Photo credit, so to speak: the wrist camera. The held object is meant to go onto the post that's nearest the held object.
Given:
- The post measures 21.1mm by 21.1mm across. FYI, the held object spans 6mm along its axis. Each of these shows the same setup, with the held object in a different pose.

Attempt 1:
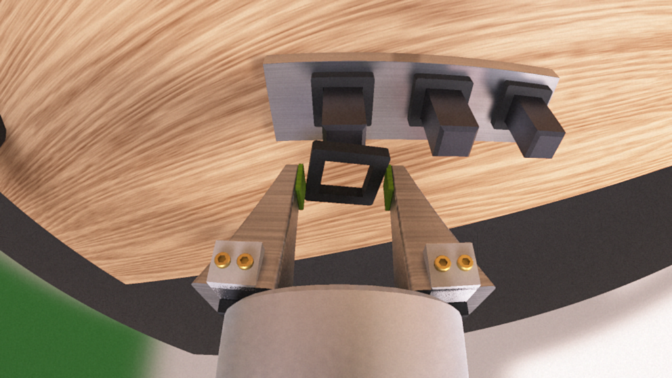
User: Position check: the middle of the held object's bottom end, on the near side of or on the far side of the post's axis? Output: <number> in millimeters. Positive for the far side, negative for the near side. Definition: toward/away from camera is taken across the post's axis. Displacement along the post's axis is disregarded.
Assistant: +5.5
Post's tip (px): [344, 144]
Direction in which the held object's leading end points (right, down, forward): [-0.05, -0.76, 0.65]

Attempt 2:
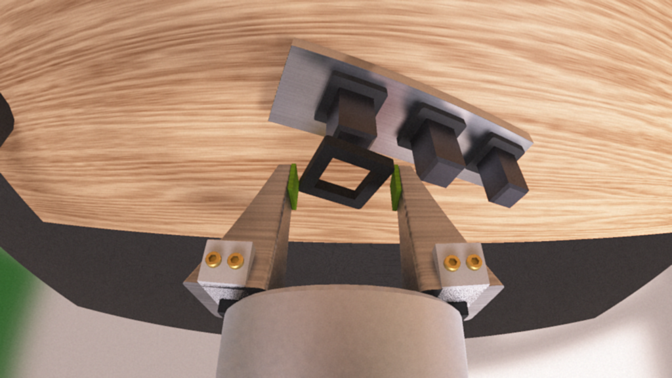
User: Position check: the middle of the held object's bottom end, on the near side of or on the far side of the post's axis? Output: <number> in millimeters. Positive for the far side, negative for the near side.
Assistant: -1.4
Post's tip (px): [350, 147]
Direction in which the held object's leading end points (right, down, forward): [0.02, -0.78, 0.63]

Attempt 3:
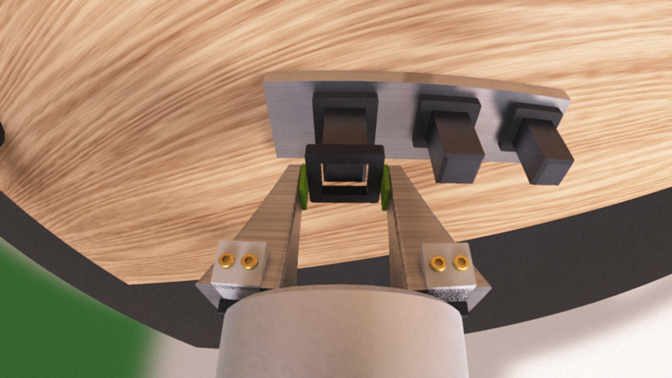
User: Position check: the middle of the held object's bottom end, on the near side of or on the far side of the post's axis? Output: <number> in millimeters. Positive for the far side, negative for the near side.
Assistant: 0.0
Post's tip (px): [344, 170]
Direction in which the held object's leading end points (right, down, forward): [0.02, -0.78, 0.63]

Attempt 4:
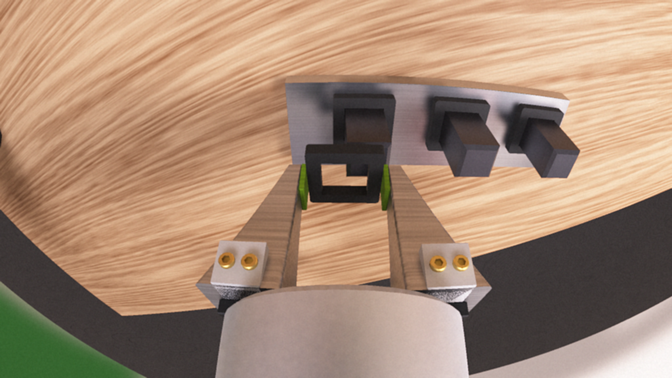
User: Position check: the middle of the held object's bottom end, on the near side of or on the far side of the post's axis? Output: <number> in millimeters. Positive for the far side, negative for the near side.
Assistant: +0.1
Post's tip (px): [368, 162]
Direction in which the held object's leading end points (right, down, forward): [0.02, -0.78, 0.63]

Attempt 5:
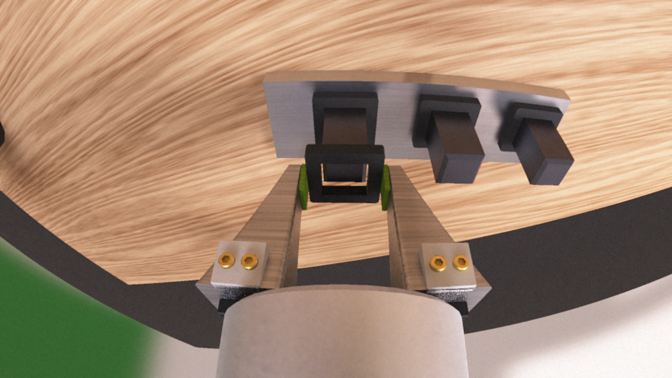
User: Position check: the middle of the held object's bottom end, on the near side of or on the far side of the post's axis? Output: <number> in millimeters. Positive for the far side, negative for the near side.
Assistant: 0.0
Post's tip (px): [344, 170]
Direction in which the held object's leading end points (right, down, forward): [0.02, -0.78, 0.63]

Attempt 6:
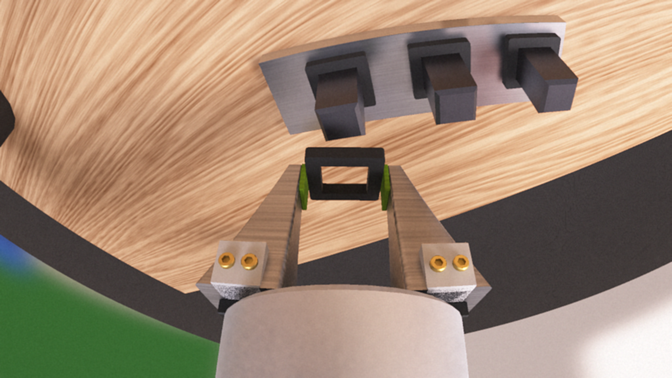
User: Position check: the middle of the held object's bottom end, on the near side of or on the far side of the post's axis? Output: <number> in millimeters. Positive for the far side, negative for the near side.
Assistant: +11.5
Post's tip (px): [340, 125]
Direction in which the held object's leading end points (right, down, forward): [0.01, -0.84, 0.54]

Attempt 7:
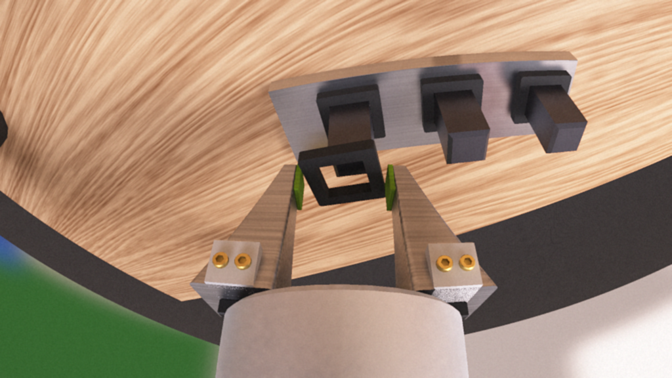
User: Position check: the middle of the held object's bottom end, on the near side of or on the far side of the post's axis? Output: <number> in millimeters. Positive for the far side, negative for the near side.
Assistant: -1.5
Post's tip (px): [353, 163]
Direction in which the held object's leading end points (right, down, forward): [0.02, -0.78, 0.62]
